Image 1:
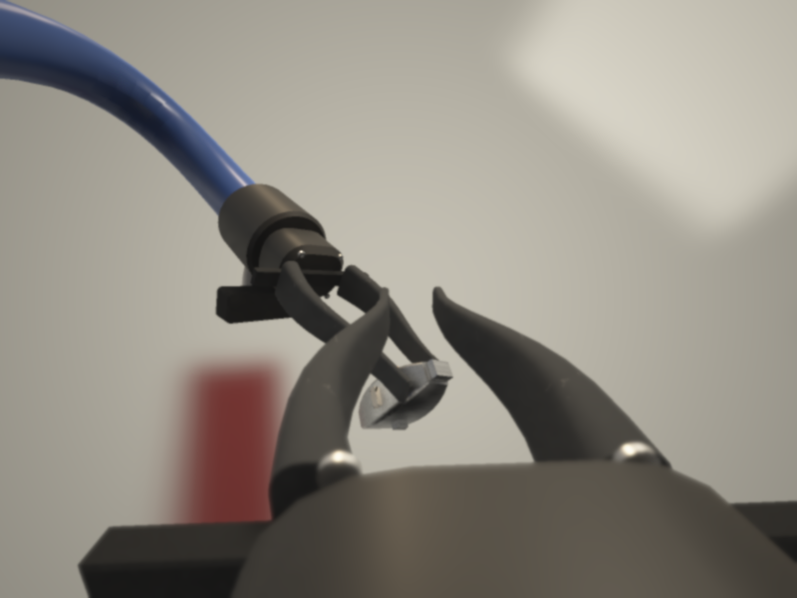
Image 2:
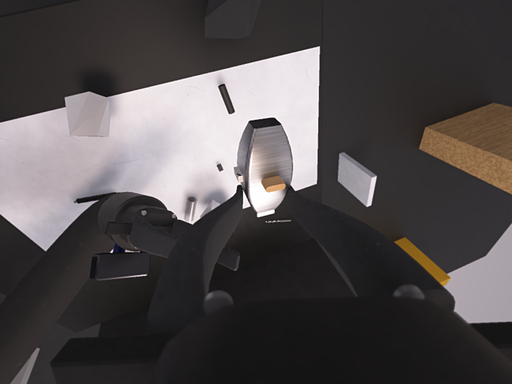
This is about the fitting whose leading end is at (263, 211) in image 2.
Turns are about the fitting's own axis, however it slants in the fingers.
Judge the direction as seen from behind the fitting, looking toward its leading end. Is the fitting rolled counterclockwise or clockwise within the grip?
Counterclockwise

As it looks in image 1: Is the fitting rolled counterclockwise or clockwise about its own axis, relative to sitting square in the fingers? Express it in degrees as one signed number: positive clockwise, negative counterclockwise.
16.0

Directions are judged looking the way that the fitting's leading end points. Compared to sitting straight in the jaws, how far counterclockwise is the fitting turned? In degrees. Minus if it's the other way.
16.0

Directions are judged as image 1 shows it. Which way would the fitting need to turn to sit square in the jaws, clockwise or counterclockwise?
Counterclockwise
